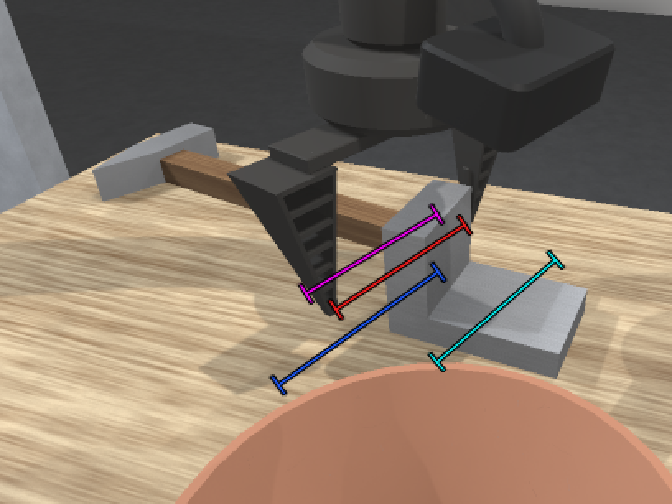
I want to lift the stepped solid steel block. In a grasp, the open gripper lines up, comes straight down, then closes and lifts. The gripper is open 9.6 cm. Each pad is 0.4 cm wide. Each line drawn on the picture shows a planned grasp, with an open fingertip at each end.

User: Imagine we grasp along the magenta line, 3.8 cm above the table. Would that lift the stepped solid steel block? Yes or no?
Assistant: No
